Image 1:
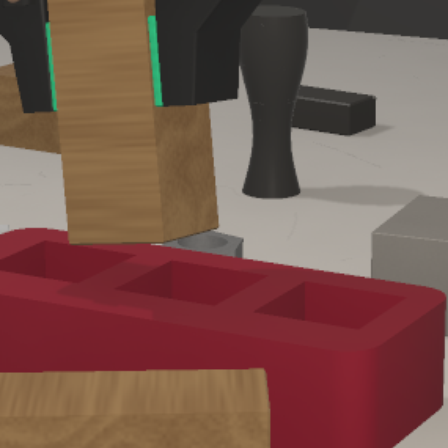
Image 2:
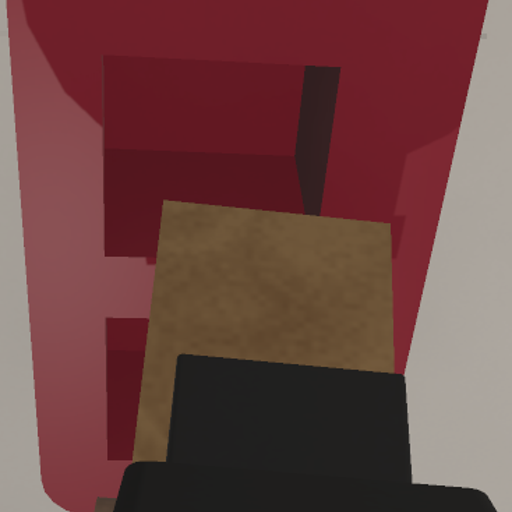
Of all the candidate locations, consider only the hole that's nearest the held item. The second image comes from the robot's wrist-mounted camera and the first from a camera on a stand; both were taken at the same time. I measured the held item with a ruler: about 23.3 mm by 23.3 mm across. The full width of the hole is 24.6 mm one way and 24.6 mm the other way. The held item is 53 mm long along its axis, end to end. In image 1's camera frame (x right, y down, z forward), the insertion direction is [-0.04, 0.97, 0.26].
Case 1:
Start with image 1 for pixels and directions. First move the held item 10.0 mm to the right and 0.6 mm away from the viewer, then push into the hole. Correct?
No. Tilt the held item's tail end 4° to the right and 10° toward the viewer, pivoting on its leading end. Then make that move, and push it straight in.
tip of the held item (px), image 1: [145, 237]
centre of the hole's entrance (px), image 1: [192, 282]
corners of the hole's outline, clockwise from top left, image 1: [113, 289], [171, 260], [268, 275], [214, 305]
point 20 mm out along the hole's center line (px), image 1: [192, 193]
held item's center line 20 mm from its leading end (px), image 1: [137, 145]
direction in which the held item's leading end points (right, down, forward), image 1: [0.07, 0.99, 0.10]
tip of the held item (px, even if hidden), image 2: [267, 289]
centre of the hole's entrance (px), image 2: [216, 166]
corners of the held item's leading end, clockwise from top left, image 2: [168, 200], [385, 223], [353, 364], [163, 347]
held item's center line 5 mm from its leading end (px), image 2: [266, 322]
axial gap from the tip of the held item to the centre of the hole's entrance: 10.5 mm
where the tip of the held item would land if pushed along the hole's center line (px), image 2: [260, 232]
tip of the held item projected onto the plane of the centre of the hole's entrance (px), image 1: [145, 283]
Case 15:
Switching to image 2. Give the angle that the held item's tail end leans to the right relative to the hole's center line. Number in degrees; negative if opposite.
-8
